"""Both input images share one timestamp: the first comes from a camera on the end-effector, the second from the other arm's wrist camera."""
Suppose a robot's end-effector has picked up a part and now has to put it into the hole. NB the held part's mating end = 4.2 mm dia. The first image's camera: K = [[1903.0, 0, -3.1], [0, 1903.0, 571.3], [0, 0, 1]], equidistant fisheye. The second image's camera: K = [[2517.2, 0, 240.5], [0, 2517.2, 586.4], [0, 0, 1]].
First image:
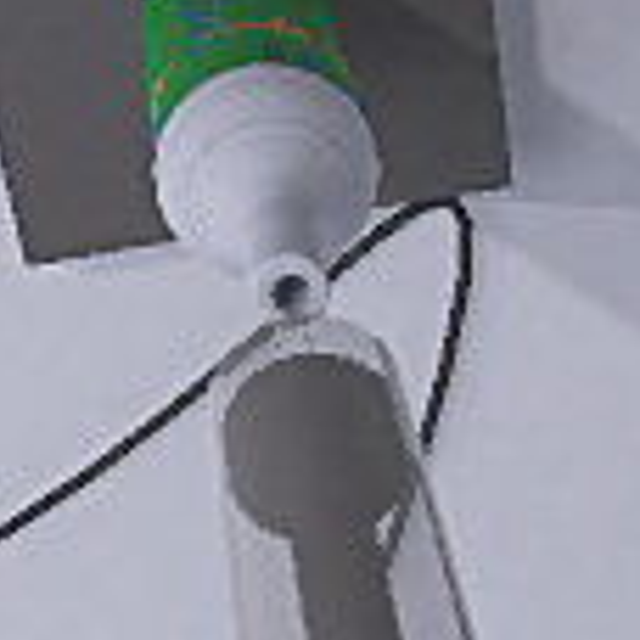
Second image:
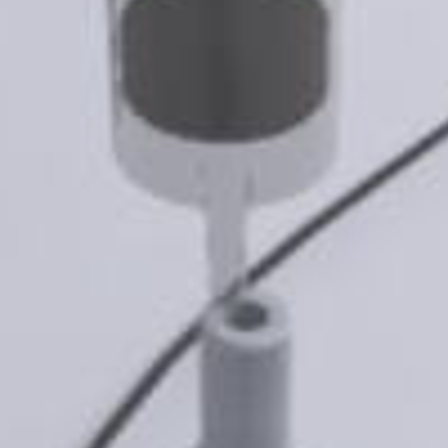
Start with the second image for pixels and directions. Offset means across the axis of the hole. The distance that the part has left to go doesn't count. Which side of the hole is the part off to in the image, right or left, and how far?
Left, 2 mm

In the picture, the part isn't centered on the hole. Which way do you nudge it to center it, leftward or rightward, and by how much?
Rightward, 2 mm

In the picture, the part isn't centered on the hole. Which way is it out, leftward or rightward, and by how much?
Leftward, 2 mm

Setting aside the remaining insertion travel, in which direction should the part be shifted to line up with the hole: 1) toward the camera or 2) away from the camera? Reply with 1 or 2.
1
